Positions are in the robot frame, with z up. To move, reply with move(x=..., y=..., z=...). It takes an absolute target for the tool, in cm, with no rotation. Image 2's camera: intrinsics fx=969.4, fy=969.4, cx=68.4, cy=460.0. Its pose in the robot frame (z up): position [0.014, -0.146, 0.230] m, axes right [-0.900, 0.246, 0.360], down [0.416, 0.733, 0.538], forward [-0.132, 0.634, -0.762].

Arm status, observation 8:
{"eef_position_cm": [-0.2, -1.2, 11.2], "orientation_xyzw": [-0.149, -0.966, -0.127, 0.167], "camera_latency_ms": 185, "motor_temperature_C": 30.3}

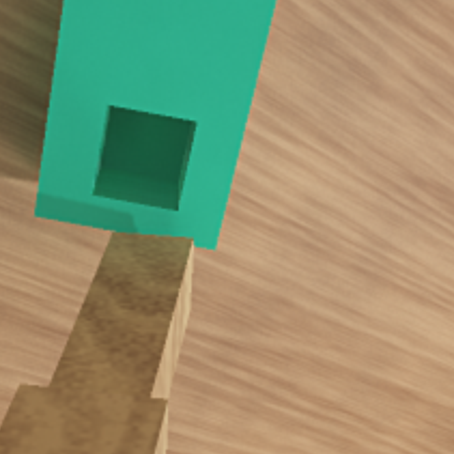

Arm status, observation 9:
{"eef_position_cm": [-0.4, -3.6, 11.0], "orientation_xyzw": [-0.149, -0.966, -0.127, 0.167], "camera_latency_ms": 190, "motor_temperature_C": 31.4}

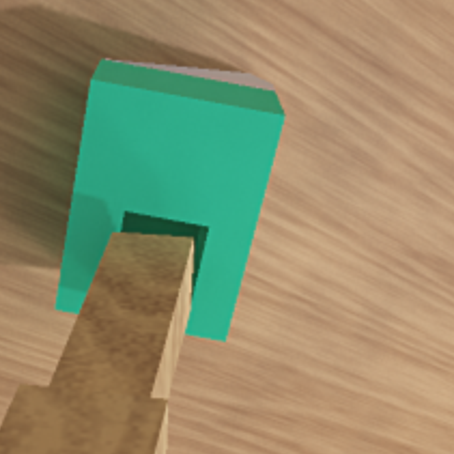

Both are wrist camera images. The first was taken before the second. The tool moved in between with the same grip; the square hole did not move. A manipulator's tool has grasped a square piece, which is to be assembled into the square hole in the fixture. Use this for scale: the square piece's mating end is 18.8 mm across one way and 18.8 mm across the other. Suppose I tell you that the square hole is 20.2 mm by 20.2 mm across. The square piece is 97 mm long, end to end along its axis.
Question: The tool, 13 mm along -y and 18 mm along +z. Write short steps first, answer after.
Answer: Now at [-0.4, -3.6, 11.0]
Move by [0.0, -1.3, 1.8]
x: -0.4 + 0.0 = -0.4
y: -3.6 - 1.3 = -4.9
z: 11.0 + 1.8 = 12.8
=> move(x=-0.4, y=-4.9, z=12.8)
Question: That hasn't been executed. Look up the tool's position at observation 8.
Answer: [-0.2, -1.2, 11.2]
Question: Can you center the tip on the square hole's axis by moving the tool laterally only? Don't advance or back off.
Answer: move(x=-0.5, y=-3.7, z=11.0)
